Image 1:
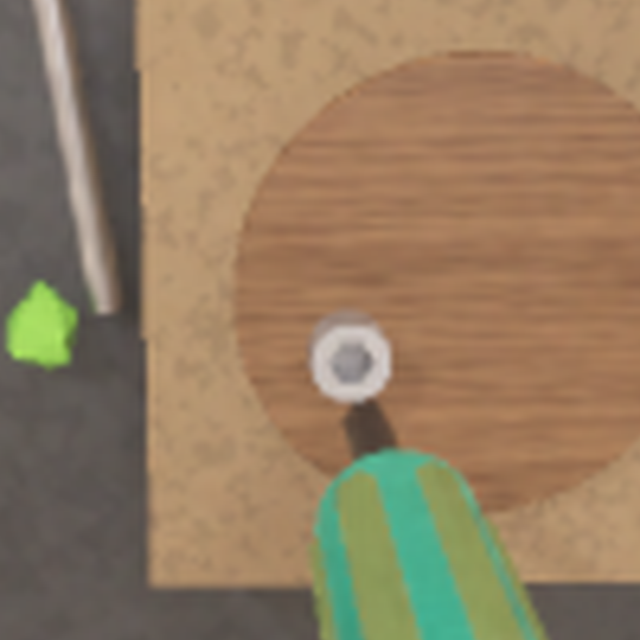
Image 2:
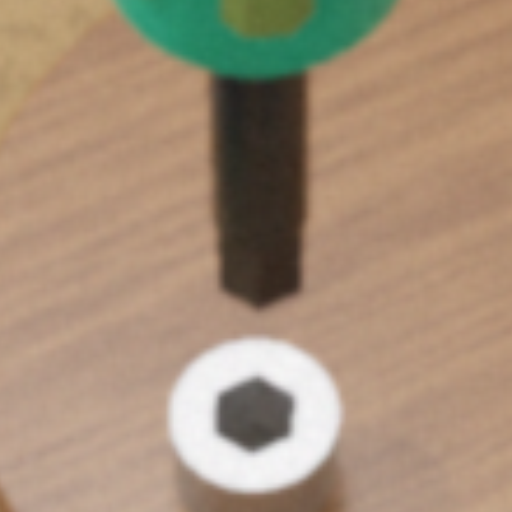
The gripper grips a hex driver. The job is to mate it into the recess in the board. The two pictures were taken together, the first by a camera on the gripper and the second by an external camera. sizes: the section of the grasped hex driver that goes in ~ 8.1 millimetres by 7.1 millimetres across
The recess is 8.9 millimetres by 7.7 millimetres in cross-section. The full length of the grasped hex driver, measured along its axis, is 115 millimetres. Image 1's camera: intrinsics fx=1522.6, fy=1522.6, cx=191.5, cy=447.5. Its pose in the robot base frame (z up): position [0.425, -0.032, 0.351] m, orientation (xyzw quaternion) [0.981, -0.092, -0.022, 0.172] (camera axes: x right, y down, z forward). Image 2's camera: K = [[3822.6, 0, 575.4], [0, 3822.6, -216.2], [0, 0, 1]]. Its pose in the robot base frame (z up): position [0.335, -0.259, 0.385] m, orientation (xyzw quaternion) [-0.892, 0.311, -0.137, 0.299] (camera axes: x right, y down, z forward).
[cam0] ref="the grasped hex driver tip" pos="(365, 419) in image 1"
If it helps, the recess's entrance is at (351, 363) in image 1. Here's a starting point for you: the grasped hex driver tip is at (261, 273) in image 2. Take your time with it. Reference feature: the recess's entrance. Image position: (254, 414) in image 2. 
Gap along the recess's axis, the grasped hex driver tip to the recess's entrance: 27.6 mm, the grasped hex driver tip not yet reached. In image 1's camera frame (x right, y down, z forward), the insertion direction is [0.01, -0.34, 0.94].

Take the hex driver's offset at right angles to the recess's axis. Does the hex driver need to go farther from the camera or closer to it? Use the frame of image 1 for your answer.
Closer to the camera, by 2 mm.
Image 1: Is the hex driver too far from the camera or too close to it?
Too far from the camera, by 2 mm.
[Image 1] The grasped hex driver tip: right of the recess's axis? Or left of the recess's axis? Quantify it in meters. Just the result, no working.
left, 0.001 m
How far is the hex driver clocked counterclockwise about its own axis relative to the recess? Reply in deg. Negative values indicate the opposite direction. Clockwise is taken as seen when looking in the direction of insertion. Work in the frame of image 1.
0
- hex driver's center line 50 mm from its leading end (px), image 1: (398, 533)
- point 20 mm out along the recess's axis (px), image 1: (361, 396)
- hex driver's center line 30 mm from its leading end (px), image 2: (258, 78)
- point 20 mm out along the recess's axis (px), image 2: (252, 302)
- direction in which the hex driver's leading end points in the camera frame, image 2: [-0.06, 0.62, 0.78]
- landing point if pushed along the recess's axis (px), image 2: (263, 429)
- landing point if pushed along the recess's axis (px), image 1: (351, 372)
